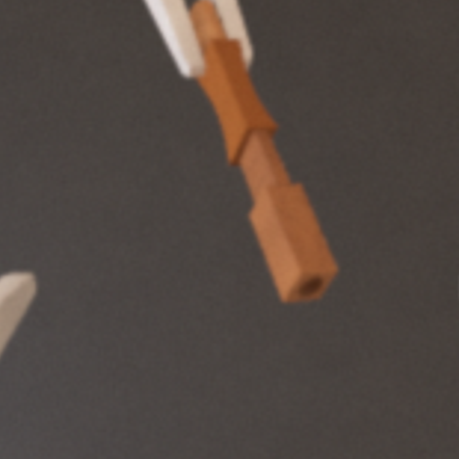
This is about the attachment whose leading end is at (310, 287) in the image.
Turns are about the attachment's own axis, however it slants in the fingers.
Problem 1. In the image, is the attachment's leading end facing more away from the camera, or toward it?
toward

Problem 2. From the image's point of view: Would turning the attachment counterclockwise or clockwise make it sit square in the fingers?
counterclockwise

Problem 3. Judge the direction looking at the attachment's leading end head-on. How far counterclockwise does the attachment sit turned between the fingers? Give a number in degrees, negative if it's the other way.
-11
